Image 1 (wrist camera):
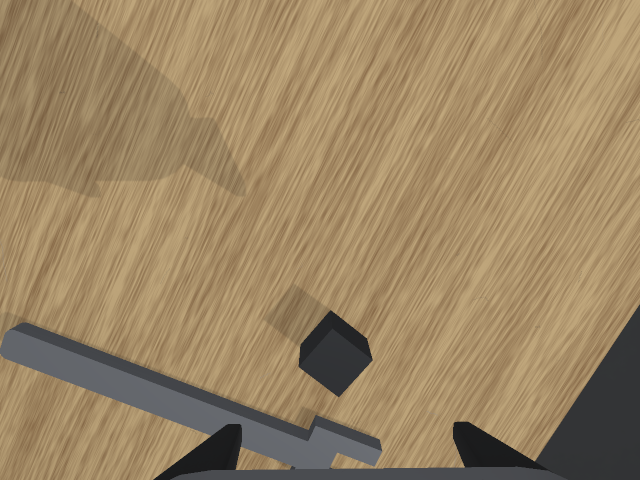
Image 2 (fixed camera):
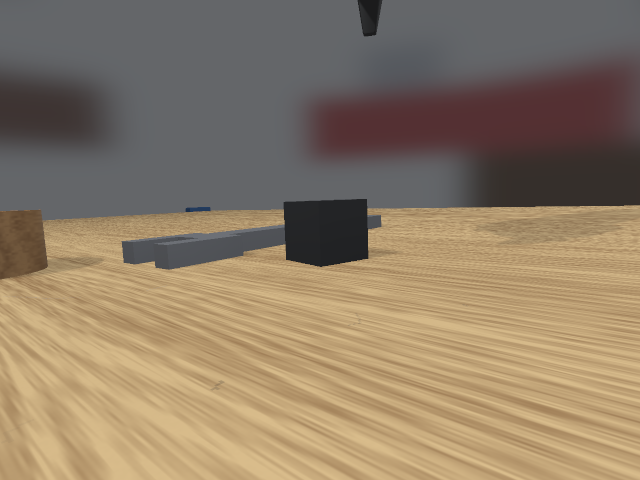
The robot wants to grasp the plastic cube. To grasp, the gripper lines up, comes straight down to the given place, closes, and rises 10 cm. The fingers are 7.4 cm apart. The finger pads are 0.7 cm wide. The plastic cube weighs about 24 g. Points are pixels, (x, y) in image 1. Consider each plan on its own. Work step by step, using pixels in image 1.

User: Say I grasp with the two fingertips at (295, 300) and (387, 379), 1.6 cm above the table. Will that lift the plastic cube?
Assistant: Way in: clear.
The fingers overlap it by 1.3 cm from their tips.
Width at the pads: 2.9 cm
Once gripped, the pads press on it head-on.
Weight: about 24 g
Center of mass: (334, 351), 0.9 cm horizontally from the middle of where it's gripped
The pads can hold that.
Answer: Yes.

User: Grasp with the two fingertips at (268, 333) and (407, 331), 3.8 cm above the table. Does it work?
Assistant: Way in: clear.
Between the pads: nothing. They close 0.8 cm short of it.
Answer: No

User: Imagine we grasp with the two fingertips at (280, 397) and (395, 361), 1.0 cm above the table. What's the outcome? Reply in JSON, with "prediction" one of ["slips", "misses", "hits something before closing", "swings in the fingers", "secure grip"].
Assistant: Way in: clear.
The fingers overlap it by 1.9 cm from their tips.
They meet a corner or a slope.
That's too steep for friction to hold.
Answer: {"prediction": "slips"}
